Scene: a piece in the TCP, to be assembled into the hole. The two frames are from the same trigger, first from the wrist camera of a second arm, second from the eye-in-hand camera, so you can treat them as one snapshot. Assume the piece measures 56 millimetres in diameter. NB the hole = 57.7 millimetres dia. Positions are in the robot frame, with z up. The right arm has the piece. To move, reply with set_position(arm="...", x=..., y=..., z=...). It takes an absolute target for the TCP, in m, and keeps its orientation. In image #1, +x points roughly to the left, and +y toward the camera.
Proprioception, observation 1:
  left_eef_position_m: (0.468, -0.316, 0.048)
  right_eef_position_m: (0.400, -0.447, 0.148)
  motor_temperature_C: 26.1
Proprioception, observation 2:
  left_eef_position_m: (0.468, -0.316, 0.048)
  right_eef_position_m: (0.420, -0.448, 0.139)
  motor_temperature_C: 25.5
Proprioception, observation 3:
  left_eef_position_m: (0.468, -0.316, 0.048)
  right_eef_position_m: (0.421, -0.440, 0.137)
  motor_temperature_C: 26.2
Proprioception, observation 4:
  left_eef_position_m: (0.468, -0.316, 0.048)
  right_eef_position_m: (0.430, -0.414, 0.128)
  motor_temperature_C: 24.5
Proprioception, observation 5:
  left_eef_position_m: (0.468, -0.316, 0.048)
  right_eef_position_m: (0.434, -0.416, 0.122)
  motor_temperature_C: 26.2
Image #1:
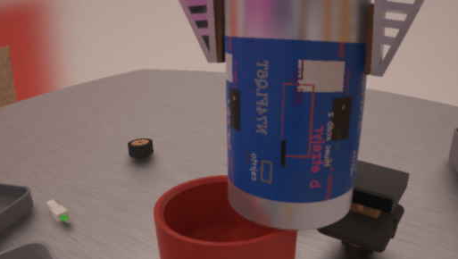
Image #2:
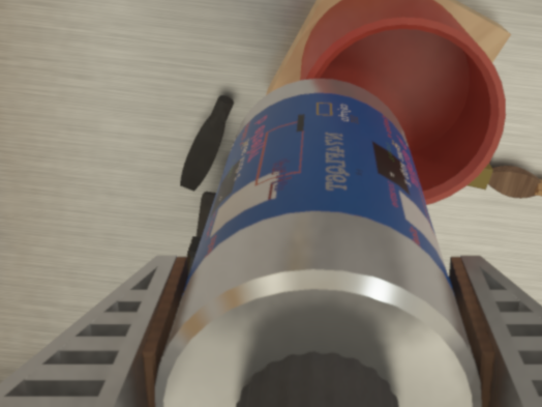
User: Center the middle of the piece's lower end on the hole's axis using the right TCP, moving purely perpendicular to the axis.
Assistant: set_position(arm="right", x=0.463, y=-0.418, z=0.122)
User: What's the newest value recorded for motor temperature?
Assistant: 26.2 C
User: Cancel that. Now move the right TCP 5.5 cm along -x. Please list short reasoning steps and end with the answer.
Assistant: Now at (0.434, -0.416, 0.122)
Move by (-0.055, 0.000, 0.000)
x: 0.434 - 0.055 = 0.379
y: -0.416 + 0.000 = -0.416
z: 0.122 + 0.000 = 0.122
Final answer: set_position(arm="right", x=0.379, y=-0.416, z=0.122)
